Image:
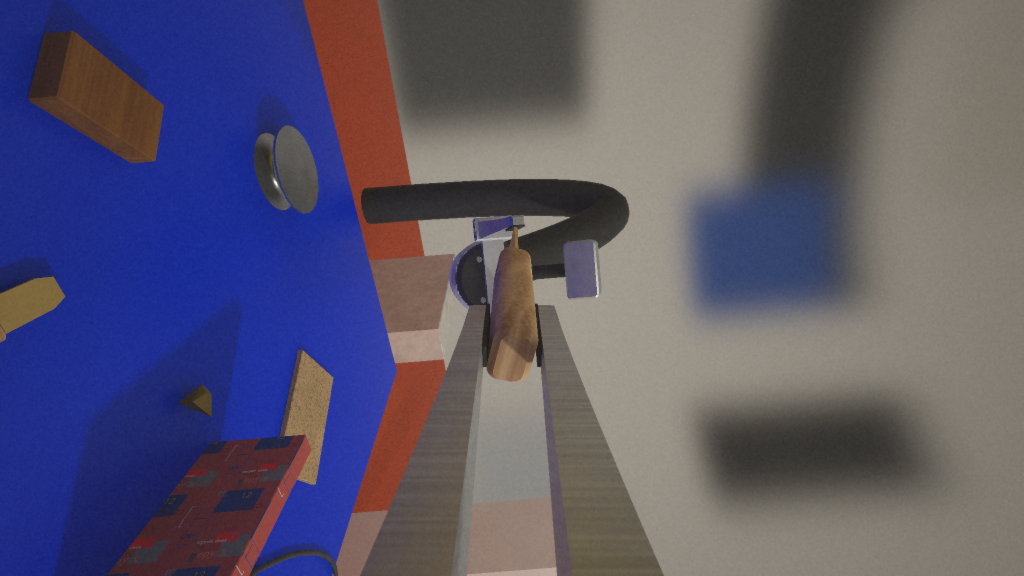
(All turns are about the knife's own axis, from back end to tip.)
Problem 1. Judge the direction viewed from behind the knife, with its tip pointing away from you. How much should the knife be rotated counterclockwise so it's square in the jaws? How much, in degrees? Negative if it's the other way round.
+13
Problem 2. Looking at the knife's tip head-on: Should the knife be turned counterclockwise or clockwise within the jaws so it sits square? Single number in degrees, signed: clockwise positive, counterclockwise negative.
+13
